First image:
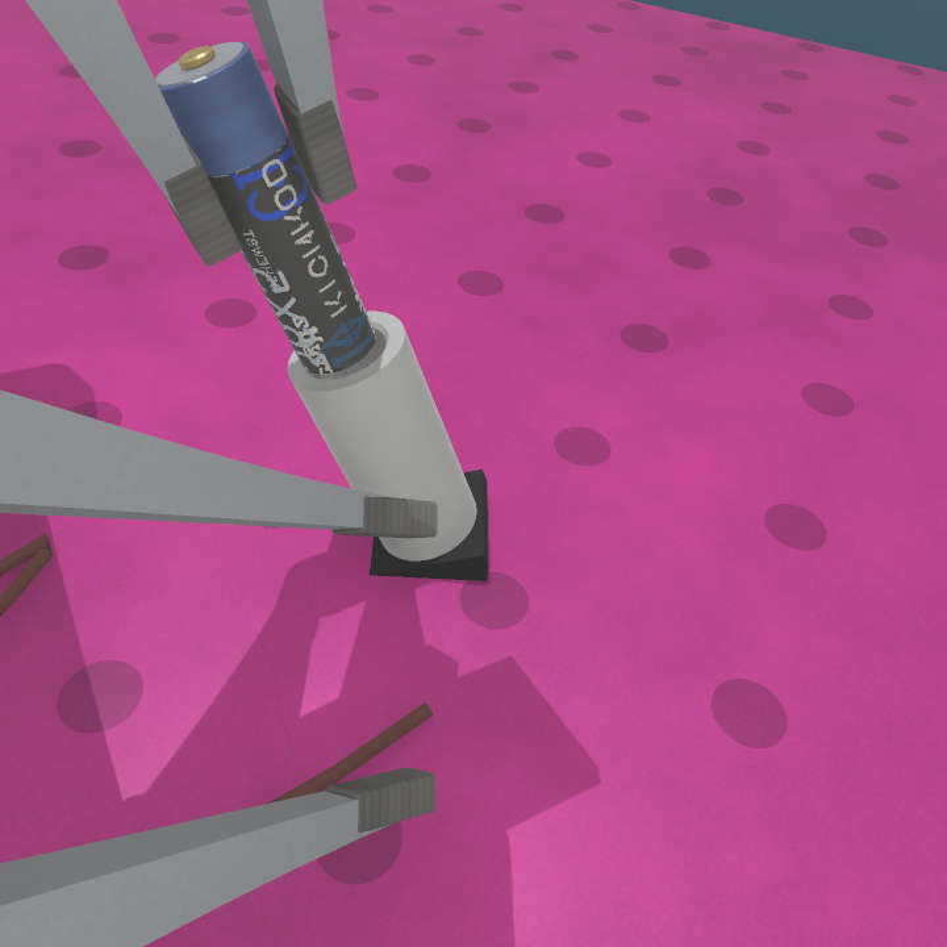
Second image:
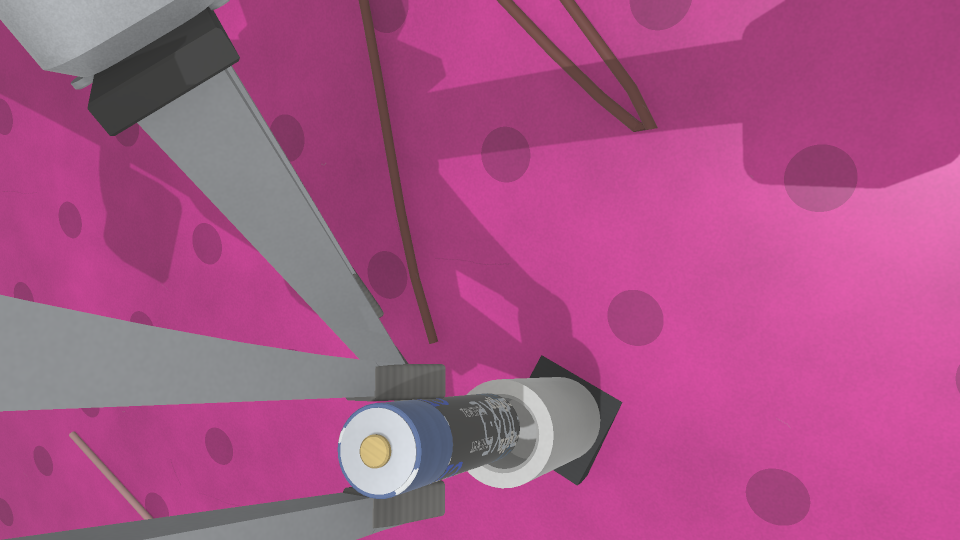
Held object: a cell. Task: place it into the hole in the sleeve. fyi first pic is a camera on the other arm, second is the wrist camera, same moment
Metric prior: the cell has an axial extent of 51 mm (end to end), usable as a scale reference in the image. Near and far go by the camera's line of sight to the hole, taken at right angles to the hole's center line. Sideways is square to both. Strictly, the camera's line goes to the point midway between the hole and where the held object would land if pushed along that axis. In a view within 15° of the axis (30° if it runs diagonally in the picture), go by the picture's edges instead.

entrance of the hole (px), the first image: (345, 349)
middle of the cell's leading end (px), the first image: (339, 349)
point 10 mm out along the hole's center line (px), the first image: (324, 304)
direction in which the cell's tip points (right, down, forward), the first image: [0.27, 0.68, 0.69]
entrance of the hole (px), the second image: (501, 433)
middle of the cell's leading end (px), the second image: (488, 427)
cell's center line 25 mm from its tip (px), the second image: (442, 437)
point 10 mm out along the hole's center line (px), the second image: (485, 437)
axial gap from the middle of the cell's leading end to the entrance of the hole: 2 mm
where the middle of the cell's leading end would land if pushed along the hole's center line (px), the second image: (491, 426)
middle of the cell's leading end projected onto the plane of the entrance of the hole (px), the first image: (343, 358)

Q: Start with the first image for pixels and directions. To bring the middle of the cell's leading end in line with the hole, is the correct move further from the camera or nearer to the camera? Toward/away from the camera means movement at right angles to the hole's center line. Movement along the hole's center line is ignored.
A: further

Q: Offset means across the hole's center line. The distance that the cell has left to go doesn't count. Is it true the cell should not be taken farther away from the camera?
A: No

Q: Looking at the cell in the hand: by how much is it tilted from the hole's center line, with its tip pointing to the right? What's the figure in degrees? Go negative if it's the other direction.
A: 0

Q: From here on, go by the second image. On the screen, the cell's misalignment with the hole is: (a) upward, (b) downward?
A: (a) upward

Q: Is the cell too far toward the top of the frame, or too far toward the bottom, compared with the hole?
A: Too far toward the top
